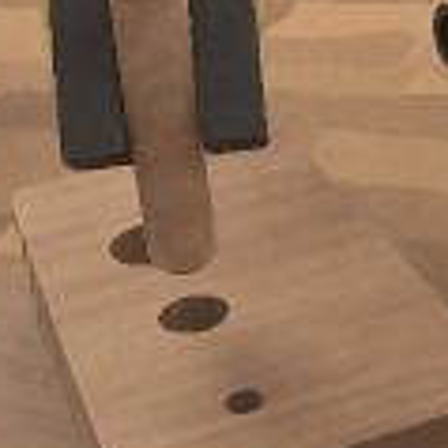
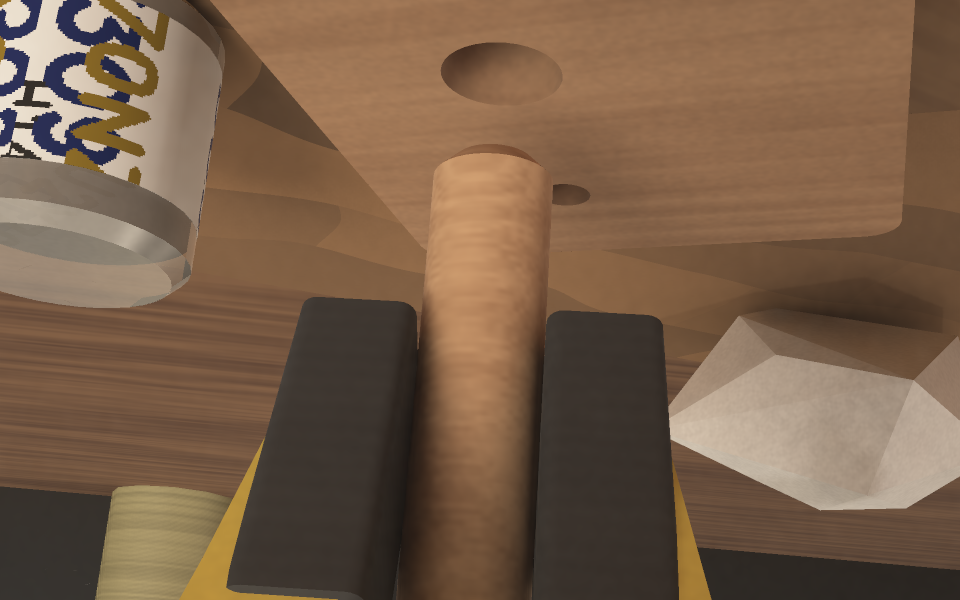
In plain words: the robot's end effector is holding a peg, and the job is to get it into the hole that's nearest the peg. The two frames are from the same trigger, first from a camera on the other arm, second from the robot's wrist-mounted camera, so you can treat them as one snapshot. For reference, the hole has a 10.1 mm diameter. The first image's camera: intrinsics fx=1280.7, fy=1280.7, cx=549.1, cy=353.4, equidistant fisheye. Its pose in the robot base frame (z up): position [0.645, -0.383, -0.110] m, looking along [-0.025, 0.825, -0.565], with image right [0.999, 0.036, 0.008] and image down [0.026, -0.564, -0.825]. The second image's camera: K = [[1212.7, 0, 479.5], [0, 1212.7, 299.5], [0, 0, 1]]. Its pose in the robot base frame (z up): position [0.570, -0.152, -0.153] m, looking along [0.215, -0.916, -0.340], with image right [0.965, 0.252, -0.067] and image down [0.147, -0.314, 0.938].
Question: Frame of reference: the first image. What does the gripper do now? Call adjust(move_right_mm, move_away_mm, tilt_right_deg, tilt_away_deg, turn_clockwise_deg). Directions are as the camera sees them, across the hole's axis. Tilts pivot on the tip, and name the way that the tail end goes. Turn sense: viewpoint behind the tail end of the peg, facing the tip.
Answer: adjust(0.0, -0.2, 0, 0, 0)
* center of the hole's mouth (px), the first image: (193, 313)
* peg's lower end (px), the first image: (185, 263)
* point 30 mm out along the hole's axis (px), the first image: (163, 117)
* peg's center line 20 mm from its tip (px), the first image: (165, 130)
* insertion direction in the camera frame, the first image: [-0.01, 0.83, 0.56]
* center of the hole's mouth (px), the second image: (501, 75)
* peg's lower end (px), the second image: (494, 162)
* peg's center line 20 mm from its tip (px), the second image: (477, 402)
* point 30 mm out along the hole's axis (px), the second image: (476, 428)
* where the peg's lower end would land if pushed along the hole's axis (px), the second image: (500, 74)
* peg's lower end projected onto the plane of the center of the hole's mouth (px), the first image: (193, 313)

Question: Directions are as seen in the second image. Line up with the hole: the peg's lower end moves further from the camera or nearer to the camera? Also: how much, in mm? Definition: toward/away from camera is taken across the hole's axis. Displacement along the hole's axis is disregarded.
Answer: 0 mm
